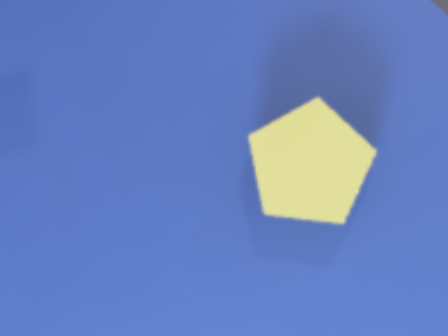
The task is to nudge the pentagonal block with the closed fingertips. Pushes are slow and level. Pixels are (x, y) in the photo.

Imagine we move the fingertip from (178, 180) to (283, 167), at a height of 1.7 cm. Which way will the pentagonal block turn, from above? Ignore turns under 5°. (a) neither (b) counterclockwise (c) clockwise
a

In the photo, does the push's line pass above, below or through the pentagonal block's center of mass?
Through it

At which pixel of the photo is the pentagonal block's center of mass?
(311, 166)

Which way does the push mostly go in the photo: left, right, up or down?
right
